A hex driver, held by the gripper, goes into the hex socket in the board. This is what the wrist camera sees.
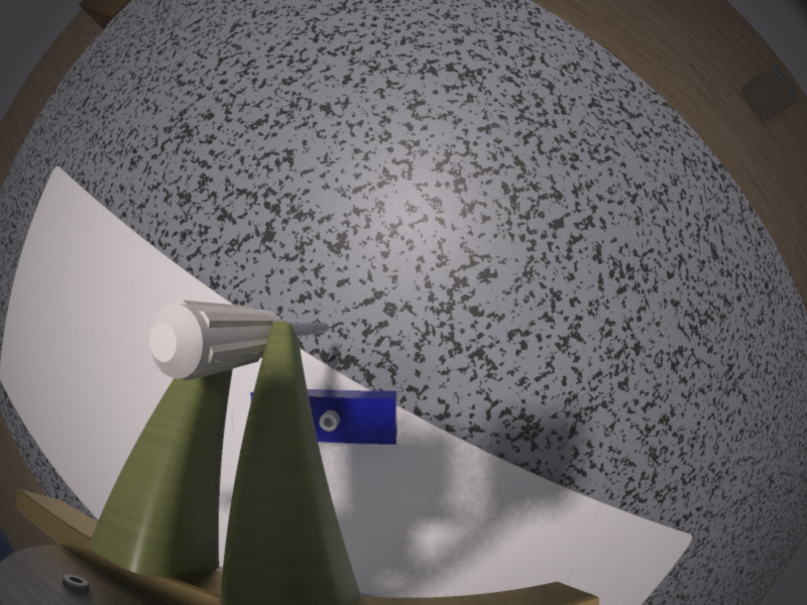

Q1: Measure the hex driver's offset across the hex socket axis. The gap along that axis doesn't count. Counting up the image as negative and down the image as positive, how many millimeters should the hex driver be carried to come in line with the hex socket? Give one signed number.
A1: +41.7 mm

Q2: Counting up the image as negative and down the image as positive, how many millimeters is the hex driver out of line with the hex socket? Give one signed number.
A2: -41.7 mm
